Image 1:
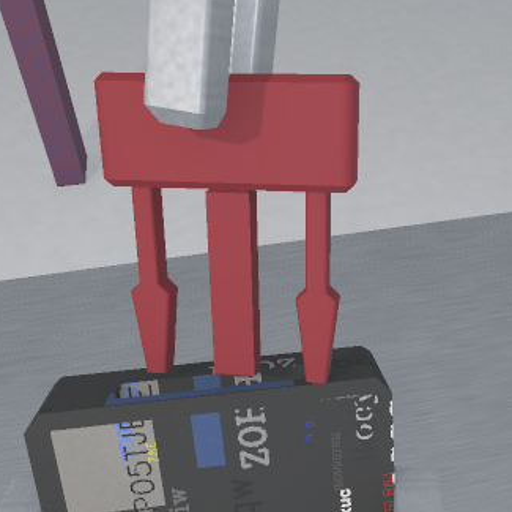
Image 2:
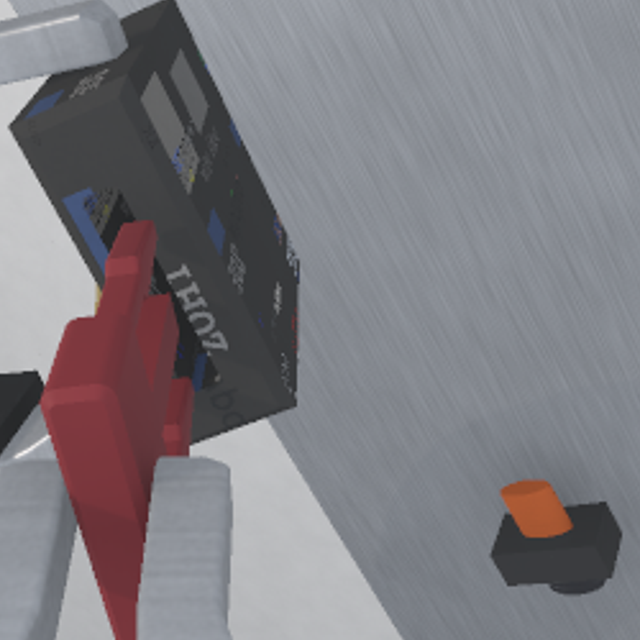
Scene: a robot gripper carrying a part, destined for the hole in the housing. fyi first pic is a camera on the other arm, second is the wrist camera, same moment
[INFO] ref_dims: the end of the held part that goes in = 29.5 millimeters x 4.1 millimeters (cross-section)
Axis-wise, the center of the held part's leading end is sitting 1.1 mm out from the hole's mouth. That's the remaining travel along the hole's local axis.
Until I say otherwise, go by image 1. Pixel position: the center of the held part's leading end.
(238, 372)
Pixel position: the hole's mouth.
(223, 380)
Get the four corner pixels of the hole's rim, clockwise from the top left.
(119, 384), (324, 362), (328, 375), (113, 399)
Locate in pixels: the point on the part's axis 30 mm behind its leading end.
(230, 162)
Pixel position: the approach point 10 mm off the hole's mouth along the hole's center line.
(215, 315)
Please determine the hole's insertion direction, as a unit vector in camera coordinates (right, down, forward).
[0.06, 0.94, 0.33]
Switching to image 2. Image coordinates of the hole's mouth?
(153, 293)
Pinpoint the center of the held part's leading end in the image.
(159, 313)
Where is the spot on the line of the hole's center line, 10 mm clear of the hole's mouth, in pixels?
(142, 330)
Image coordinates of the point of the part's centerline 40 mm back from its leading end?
(116, 529)
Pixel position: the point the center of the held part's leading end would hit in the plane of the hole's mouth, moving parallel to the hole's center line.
(160, 309)
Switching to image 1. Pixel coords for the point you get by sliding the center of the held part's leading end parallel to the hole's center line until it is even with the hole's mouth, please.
(239, 378)
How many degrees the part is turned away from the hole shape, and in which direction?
15.0° clockwise
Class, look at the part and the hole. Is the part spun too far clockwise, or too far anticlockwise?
clockwise
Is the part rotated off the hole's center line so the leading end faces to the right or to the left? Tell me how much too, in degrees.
left, 3.8 degrees
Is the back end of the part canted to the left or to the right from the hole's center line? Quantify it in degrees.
right, 3.8 degrees
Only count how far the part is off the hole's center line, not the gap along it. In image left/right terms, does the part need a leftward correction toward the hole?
Yes
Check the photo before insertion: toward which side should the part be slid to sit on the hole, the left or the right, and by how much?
The left, 2.3 mm
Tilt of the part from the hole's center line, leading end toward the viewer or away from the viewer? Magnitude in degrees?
away, 0.8 degrees
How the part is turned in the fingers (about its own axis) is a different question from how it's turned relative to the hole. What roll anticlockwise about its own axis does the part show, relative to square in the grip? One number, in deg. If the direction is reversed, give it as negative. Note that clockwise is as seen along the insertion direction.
7.5
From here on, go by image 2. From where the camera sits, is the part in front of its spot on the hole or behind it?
behind
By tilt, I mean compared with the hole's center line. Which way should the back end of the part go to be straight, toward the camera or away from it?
Toward the camera, by 3.3°.
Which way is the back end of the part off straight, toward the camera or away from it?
Away from the camera, by 3.3°.
